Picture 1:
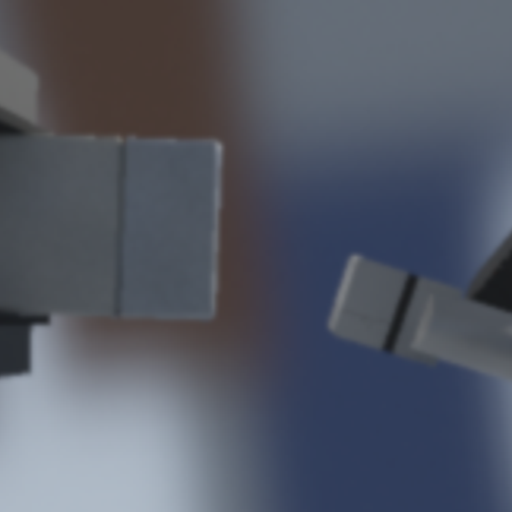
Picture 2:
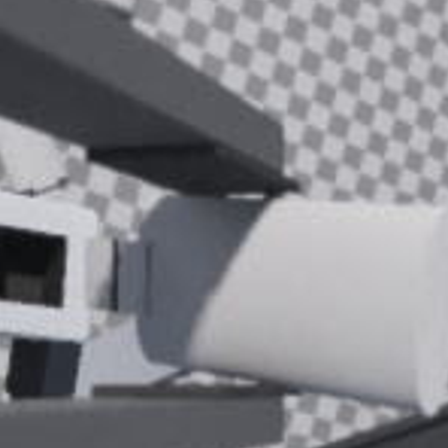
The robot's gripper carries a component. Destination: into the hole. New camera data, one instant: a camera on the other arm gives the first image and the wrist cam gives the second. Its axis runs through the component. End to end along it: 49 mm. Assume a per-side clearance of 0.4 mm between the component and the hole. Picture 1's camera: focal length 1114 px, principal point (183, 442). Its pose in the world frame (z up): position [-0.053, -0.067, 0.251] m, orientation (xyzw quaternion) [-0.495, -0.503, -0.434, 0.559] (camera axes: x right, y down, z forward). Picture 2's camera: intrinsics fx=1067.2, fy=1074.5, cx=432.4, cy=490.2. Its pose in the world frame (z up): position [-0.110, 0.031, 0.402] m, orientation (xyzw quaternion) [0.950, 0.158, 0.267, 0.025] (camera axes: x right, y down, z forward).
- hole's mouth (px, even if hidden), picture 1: (213, 237)
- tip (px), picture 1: (342, 293)
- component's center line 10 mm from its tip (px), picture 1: (432, 322)
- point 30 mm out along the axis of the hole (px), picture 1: (498, 247)
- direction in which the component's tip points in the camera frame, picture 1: [-0.95, -0.30, 0.00]
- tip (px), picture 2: (112, 274)
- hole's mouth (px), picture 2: (29, 267)
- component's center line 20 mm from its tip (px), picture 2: (227, 288)
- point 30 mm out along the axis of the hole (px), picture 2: (123, 259)
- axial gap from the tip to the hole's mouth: 13.7 mm
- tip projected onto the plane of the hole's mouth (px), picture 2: (71, 276)
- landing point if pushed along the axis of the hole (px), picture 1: (212, 289)
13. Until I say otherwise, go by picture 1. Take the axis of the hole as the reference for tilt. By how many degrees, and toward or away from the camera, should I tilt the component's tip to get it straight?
4 degrees, toward the camera.
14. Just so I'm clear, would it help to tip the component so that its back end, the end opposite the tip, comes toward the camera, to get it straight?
No
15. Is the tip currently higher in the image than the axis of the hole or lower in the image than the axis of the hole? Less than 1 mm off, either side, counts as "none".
lower
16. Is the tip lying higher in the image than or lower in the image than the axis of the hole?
lower
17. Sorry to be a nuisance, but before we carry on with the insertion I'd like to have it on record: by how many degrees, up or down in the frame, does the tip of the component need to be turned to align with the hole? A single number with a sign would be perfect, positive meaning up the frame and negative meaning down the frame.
-15°
